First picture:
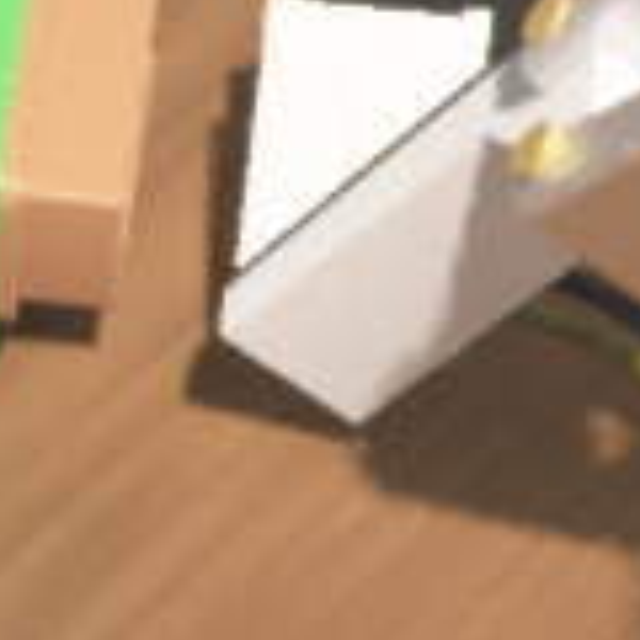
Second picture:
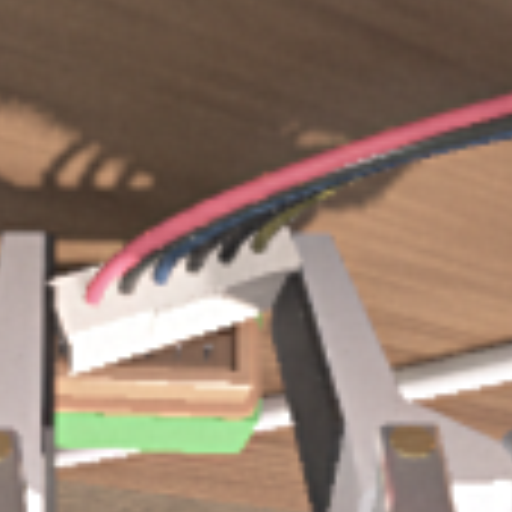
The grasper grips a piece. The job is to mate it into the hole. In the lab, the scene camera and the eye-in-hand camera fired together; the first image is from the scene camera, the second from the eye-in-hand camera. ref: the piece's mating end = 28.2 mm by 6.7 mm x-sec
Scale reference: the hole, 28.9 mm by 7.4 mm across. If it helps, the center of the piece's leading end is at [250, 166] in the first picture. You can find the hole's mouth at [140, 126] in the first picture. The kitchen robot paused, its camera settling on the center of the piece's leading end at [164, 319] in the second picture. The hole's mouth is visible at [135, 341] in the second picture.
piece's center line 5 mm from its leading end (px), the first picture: [310, 173]
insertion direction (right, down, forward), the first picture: [-0.99, -0.11, 0.06]
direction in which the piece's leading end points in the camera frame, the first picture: [-0.99, -0.11, 0.06]
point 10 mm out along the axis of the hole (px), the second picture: [140, 319]
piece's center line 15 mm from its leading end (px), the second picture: [174, 281]
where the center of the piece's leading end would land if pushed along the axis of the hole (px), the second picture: [158, 339]
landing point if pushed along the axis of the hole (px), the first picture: [136, 155]
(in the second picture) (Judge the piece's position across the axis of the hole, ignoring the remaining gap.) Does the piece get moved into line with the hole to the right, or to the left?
left
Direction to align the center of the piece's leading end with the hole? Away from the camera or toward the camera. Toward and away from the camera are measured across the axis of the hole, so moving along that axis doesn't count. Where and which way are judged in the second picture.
toward
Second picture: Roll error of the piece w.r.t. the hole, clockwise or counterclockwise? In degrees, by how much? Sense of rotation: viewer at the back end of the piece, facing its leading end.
counterclockwise, 21 degrees
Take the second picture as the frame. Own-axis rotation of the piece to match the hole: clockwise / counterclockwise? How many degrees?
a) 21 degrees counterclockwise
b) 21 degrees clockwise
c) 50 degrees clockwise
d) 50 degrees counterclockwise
b
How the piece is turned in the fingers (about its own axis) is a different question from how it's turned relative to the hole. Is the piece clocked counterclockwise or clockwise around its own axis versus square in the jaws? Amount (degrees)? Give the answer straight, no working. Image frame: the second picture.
counterclockwise, 18 degrees
